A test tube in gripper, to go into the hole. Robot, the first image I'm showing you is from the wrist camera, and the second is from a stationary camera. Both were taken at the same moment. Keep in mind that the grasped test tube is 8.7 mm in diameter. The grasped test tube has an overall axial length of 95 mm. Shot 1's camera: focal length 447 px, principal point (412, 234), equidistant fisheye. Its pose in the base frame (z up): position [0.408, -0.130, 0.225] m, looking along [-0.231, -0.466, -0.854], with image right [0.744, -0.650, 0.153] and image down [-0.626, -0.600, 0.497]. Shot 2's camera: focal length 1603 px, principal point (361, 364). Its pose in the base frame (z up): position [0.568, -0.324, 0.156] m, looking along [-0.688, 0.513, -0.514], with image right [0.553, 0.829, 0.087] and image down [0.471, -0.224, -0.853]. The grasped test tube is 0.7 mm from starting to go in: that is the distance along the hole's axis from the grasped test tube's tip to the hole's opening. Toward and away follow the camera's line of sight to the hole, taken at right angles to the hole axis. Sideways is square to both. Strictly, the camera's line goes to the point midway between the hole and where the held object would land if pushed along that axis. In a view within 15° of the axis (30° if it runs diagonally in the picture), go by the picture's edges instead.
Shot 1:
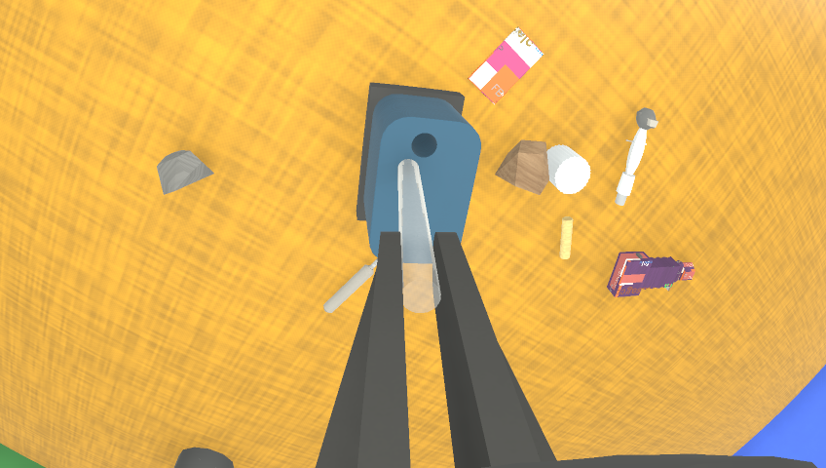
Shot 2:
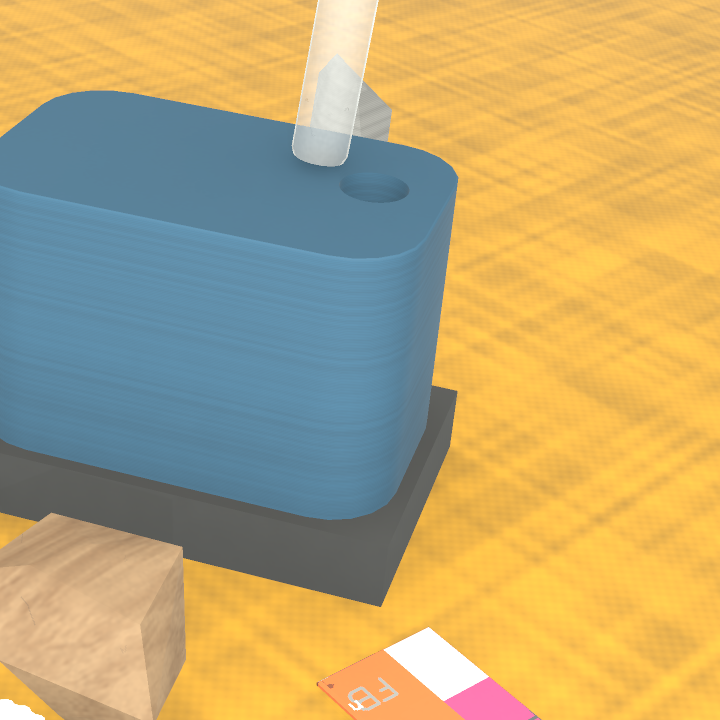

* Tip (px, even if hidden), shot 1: (408, 168)
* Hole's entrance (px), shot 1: (424, 145)
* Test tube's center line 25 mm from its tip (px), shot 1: (410, 188)
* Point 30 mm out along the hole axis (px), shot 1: (439, 173)
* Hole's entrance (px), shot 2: (374, 187)
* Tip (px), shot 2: (318, 157)
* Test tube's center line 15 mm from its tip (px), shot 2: (336, 62)
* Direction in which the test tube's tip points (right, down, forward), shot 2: [-0.19, 0.89, 0.42]
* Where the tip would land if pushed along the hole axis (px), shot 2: (318, 161)
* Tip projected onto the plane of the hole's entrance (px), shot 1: (408, 168)
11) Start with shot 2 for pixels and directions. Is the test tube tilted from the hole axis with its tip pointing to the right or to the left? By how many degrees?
6 degrees left
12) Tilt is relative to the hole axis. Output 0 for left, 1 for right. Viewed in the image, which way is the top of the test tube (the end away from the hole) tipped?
1
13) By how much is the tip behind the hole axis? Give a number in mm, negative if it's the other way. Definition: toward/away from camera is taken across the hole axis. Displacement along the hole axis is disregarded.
8
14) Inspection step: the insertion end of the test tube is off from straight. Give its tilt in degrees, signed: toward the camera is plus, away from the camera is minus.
6°
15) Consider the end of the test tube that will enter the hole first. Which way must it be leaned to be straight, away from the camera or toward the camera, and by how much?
Away from the camera, 6°
